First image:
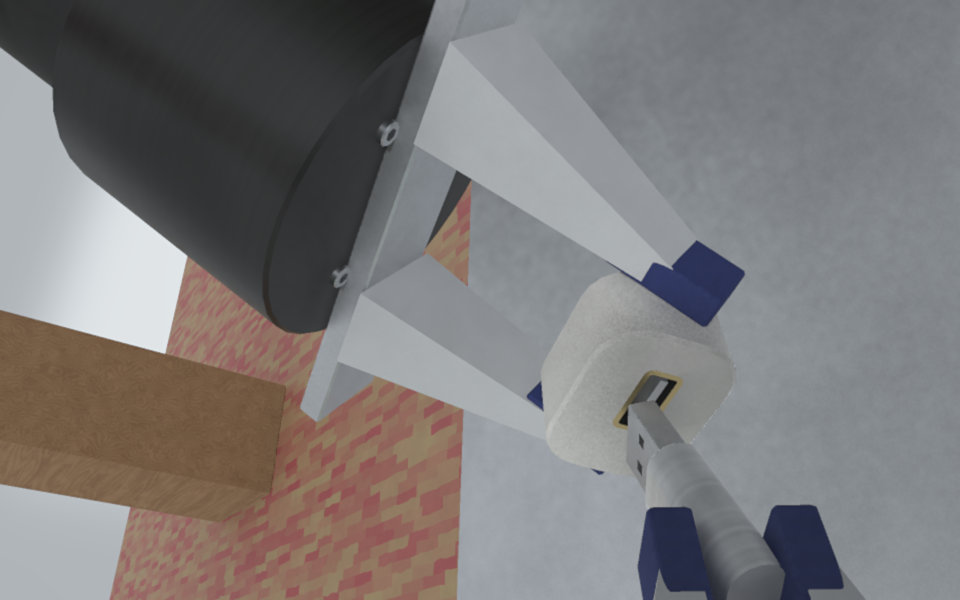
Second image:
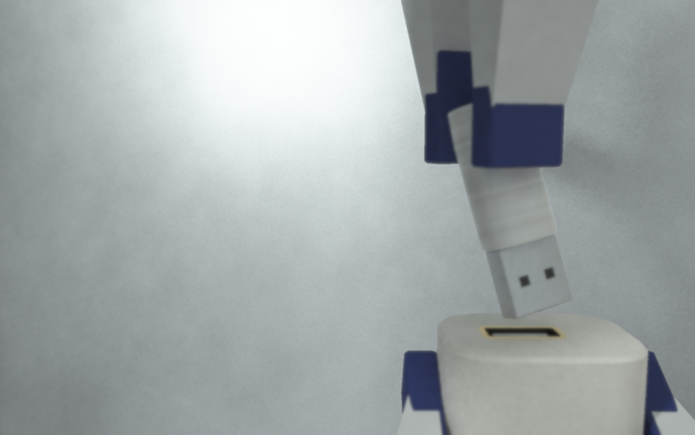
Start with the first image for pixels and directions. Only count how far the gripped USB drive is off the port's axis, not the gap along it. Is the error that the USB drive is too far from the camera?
Yes
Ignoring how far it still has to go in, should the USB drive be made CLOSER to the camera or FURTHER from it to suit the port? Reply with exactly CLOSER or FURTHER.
CLOSER
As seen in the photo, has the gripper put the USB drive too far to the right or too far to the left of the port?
It has put it too far to the left.
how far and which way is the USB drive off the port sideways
2.1 mm left
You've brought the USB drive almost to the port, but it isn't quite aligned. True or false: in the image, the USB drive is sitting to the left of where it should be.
True
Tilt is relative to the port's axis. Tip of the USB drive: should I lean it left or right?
Right.
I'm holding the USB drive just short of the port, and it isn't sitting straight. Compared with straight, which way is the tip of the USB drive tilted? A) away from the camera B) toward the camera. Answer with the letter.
A
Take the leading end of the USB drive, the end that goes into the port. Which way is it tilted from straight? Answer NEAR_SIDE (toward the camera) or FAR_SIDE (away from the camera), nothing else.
FAR_SIDE
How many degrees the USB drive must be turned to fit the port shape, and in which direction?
21° clockwise
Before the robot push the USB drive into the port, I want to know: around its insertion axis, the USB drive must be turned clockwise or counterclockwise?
Clockwise
